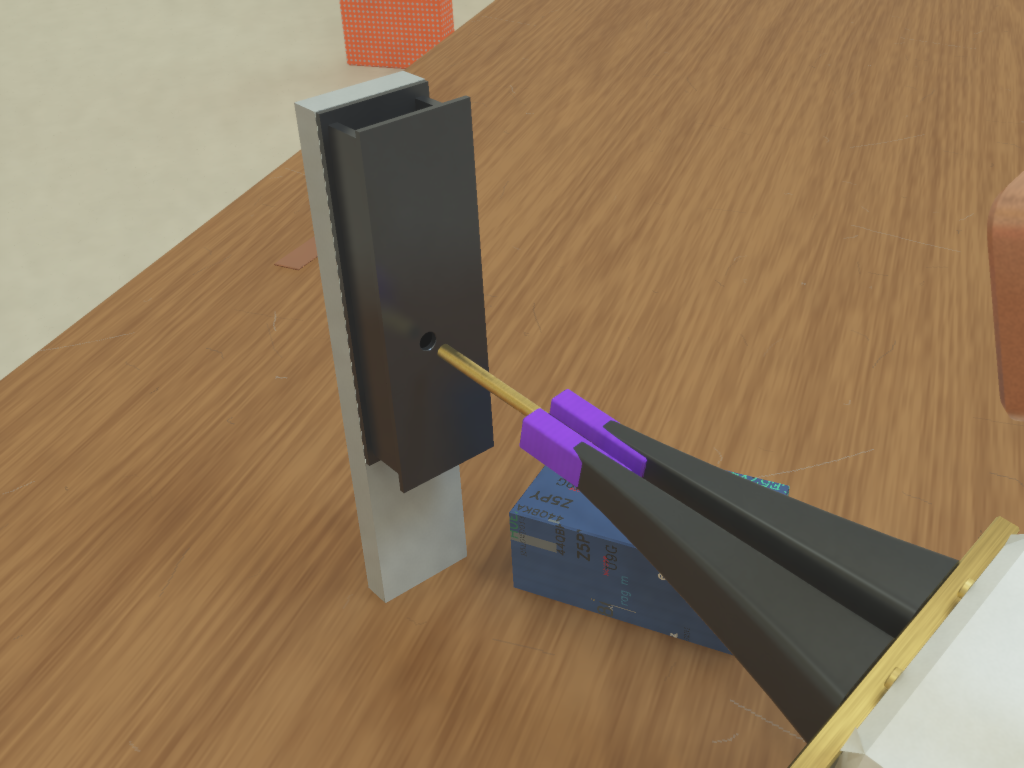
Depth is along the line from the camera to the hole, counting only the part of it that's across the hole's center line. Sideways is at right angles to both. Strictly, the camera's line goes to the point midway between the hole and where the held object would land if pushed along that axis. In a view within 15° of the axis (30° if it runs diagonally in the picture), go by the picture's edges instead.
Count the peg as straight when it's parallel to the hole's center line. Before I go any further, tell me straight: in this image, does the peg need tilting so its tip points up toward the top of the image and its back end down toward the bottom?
No

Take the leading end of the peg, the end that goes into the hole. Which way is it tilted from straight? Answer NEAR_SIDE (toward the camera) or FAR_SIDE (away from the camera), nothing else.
NEAR_SIDE
